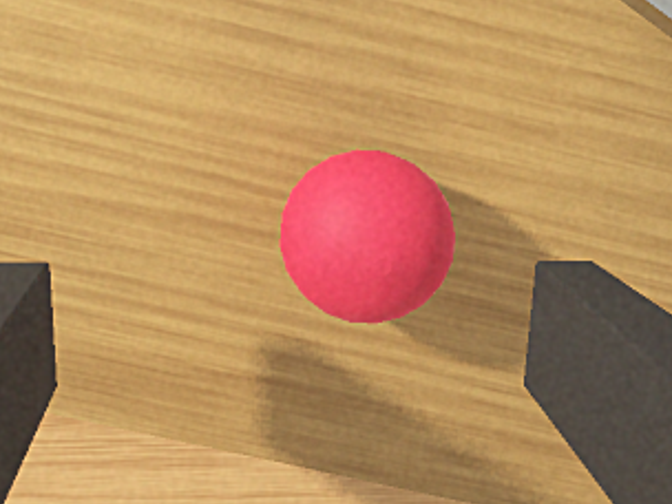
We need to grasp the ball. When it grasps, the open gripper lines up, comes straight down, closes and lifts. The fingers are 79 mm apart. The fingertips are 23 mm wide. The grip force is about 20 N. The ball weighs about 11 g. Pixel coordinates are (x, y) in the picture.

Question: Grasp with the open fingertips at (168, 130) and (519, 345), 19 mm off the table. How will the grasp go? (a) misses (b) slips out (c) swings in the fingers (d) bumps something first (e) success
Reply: e
